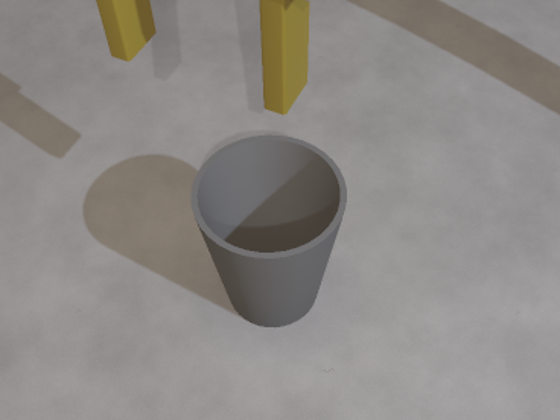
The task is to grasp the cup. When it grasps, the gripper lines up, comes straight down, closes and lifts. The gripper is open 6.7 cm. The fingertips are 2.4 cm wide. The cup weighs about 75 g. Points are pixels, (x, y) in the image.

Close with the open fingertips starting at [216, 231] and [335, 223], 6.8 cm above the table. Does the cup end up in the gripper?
No.
